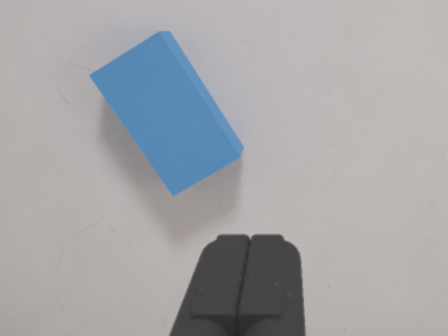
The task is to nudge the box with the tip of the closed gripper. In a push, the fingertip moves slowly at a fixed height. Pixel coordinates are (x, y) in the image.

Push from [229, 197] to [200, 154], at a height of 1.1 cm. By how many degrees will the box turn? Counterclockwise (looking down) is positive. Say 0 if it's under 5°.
0

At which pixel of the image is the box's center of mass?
[171, 113]

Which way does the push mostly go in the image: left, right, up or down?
up
